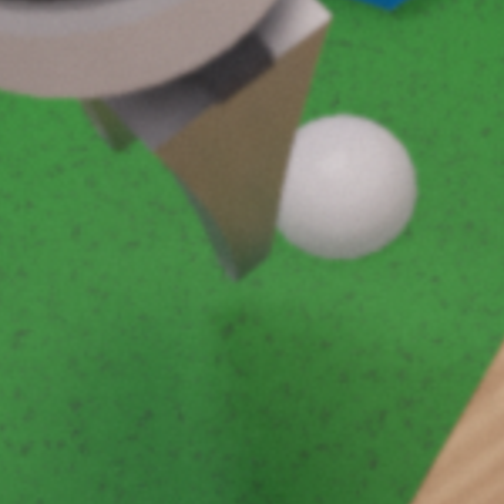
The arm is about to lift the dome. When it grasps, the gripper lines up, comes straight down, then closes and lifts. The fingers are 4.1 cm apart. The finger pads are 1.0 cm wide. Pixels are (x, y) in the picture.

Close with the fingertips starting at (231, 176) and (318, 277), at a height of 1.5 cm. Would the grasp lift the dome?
No
